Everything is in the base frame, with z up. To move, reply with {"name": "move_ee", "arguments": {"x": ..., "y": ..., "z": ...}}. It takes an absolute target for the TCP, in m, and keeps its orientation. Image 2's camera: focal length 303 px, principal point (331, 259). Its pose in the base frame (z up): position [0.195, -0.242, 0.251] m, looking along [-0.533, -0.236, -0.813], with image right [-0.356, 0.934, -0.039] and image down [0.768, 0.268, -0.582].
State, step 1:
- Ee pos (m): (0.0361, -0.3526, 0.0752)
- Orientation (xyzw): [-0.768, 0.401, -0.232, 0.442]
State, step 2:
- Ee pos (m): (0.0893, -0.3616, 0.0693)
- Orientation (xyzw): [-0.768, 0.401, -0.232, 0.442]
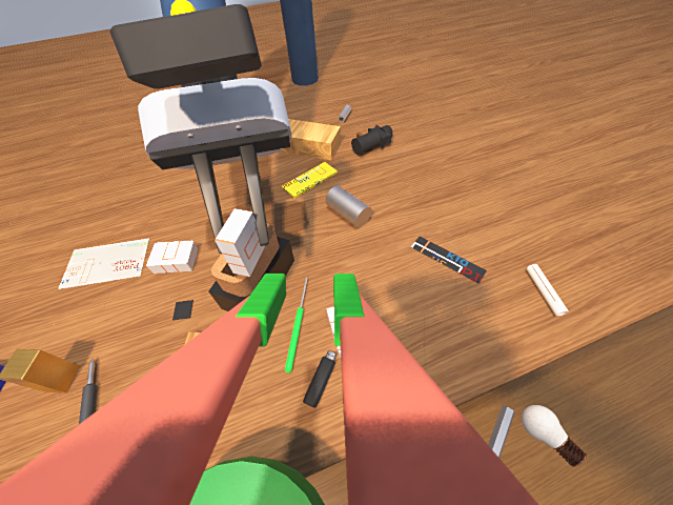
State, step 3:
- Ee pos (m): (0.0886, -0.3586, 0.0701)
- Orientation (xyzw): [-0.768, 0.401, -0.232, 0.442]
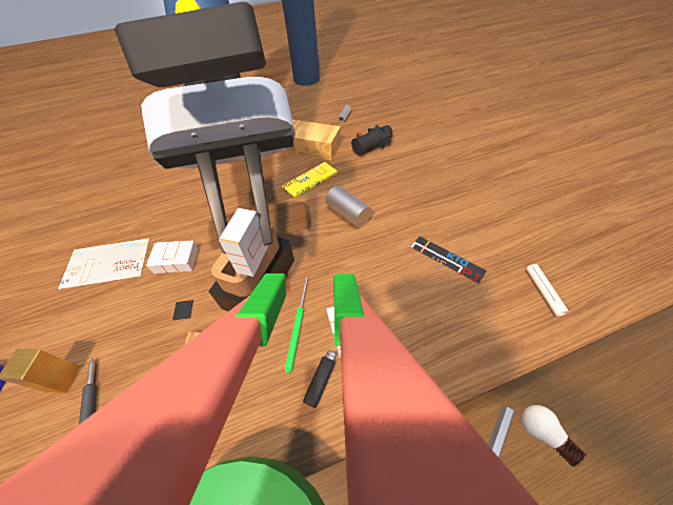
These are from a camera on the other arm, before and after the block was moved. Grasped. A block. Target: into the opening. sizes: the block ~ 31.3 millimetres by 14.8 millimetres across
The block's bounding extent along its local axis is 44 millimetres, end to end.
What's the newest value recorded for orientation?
[-0.768, 0.401, -0.232, 0.442]
